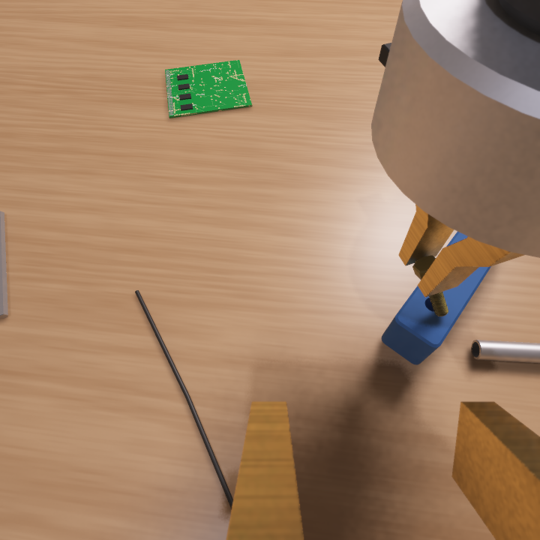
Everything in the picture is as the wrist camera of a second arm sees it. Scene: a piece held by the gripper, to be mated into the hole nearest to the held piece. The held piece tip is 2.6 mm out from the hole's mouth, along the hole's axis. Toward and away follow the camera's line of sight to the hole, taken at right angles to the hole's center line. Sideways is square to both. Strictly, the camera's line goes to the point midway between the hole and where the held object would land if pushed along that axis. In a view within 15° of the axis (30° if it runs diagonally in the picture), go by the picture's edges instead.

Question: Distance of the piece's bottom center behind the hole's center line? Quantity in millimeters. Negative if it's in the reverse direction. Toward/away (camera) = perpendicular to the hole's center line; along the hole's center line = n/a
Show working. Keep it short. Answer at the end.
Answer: Bottom at (441, 311), hole at (433, 304)
Gap along the axis ≈ 2.6 mm
Pushed straight in, it lands at (439, 314)
Its miss has a component of 3.9 px toward the viewer
Scale that way ≈ 1.82 px/mm
Offset = 3.9 / 1.82 = 2.1 mm
=> -2.1

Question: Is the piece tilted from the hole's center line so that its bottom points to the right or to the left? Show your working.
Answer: Bottom at (441, 311)
30 mm back along its center line: (426, 266)
If it were straight, that would be at (471, 279)
The difference has a component of 42.2 px to the left
At about 2.68 px/mm, that's 42.2 / 2.68 = 15.7 mm
Its back end leans asin(15.7 / 30) = 32° that way, so its bottom points to the right
=> right

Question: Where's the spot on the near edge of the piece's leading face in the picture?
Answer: (438, 316)

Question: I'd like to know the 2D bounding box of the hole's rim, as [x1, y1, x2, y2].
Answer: [425, 297, 441, 311]

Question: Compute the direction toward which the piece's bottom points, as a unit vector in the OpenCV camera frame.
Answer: [0.47, 0.68, 0.56]

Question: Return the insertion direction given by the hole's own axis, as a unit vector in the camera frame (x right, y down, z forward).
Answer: [0.02, 0.51, 0.86]

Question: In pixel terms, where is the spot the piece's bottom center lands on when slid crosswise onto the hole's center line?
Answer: (435, 302)
